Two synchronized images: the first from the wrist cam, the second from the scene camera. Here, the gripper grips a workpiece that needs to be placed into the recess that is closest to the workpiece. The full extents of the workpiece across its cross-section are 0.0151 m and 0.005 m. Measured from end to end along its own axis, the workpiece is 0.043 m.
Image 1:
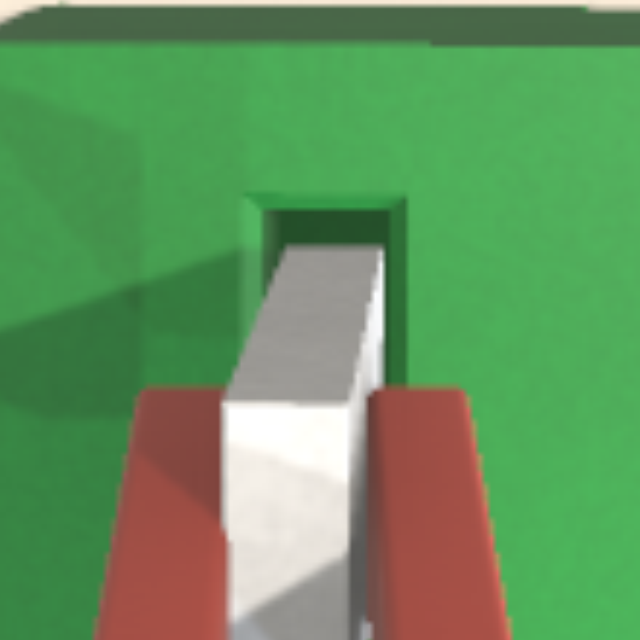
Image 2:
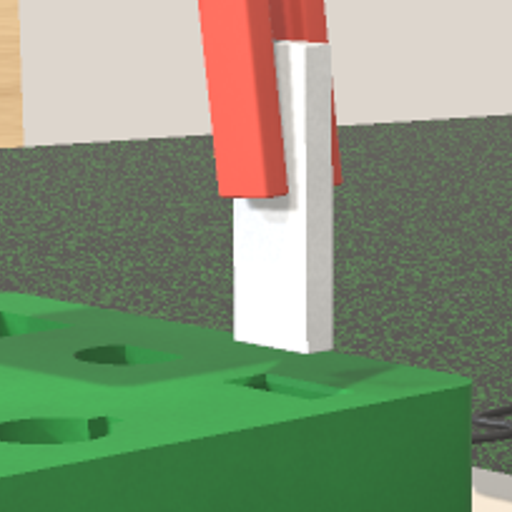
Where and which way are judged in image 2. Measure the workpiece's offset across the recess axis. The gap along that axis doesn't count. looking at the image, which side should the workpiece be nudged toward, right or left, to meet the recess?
right
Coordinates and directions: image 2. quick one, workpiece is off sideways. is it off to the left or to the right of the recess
to the left
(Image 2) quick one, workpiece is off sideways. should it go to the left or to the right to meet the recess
to the right
